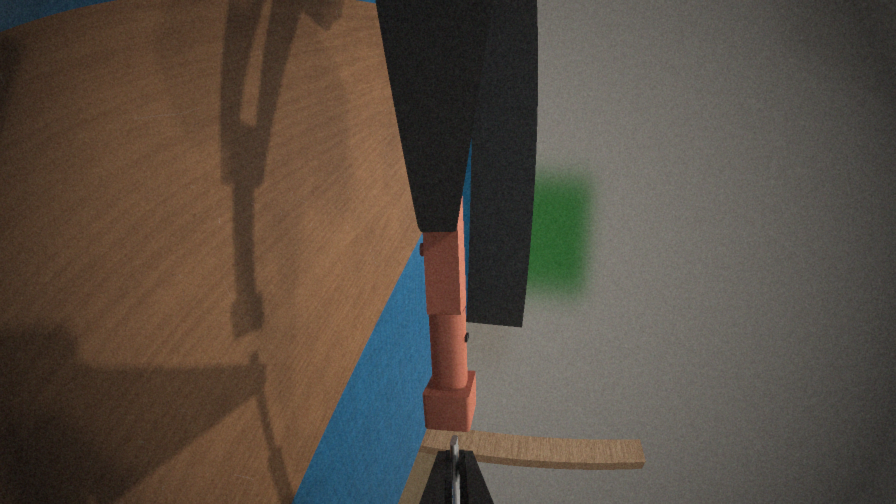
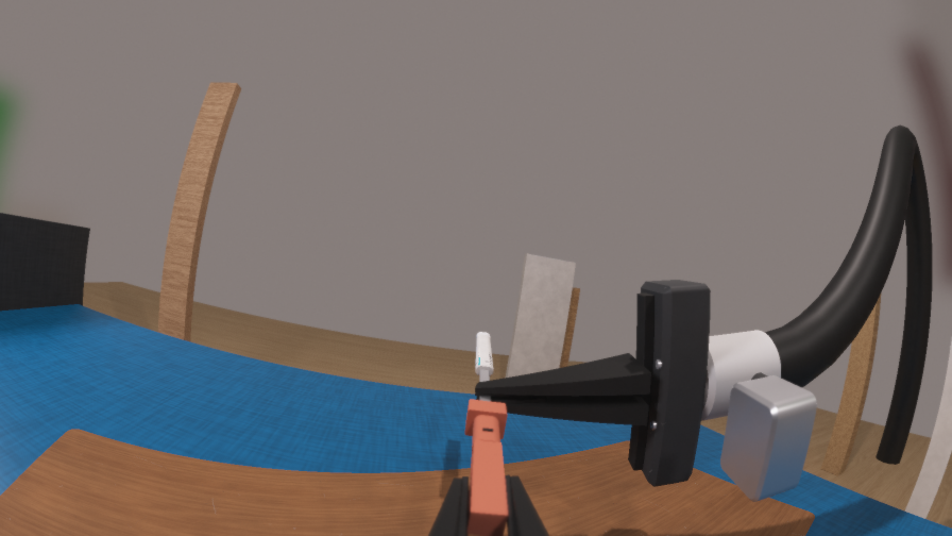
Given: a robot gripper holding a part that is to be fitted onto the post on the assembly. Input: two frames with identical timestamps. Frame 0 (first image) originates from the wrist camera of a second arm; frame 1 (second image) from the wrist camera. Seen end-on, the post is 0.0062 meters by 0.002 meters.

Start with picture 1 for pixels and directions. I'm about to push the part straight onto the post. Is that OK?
Yes. It's lined up and straight, so push it straight on.
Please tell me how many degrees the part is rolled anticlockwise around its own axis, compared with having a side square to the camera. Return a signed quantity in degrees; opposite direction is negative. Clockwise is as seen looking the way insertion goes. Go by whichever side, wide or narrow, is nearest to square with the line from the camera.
-11
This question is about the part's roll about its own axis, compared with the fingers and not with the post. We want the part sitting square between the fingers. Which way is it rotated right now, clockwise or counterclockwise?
Right now it's rotated clockwise, by 10°.
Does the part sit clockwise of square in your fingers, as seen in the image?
Yes
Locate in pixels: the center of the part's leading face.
(452, 415)
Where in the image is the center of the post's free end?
(453, 440)
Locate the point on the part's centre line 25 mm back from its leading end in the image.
(448, 344)
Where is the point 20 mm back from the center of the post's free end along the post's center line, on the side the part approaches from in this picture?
(451, 389)
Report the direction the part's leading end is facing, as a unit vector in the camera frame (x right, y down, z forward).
[0.04, 0.99, 0.11]
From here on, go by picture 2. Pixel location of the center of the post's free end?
(485, 404)
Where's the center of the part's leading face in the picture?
(485, 413)
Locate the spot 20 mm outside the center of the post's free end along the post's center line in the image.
(486, 422)
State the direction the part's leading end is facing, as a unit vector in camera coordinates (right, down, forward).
[0.02, -0.04, 1.00]
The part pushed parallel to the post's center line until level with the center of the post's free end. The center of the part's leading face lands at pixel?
(485, 405)
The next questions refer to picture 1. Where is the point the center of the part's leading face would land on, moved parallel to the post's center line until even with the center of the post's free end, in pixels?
(453, 440)
